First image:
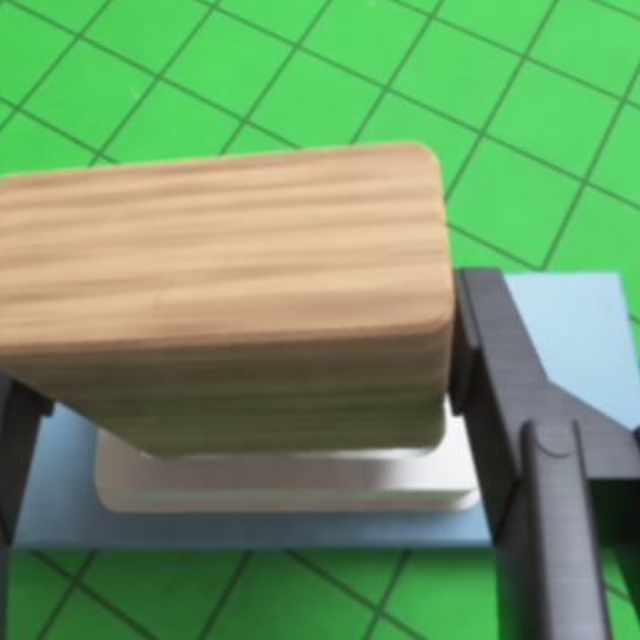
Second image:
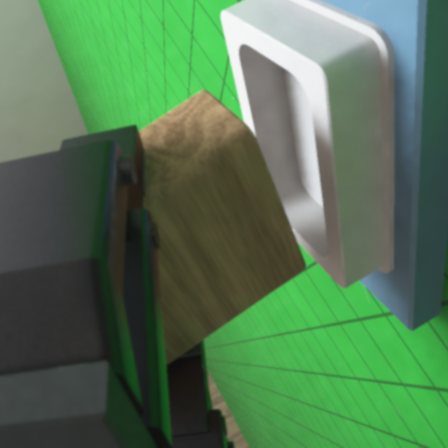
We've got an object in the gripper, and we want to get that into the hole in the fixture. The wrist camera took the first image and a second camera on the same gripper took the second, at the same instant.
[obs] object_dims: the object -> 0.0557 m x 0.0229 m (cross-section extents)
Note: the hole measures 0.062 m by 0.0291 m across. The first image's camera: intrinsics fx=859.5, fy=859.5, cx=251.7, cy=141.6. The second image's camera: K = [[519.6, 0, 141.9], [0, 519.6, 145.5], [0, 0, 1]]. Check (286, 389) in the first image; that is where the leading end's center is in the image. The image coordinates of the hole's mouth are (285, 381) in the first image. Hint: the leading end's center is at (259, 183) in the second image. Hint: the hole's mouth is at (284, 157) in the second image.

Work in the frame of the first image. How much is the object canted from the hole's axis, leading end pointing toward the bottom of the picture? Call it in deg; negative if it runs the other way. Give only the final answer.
0
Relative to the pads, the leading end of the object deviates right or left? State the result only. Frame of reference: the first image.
Right
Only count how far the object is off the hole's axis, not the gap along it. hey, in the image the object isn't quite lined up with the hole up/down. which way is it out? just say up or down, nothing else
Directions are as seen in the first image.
down
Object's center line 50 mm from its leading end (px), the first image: (234, 305)
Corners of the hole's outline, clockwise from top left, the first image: (135, 312), (435, 308), (450, 457), (125, 459)
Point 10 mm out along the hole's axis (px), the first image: (285, 368)
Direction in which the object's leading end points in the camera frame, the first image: [0.17, 0.48, 0.86]
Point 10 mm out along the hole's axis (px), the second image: (252, 175)
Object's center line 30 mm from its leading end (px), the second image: (160, 250)
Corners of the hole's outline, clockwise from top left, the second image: (234, 36), (307, 83), (330, 266), (270, 204)
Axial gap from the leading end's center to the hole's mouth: 10.3 mm
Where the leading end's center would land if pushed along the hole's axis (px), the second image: (293, 164)
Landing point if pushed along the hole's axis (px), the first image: (286, 401)
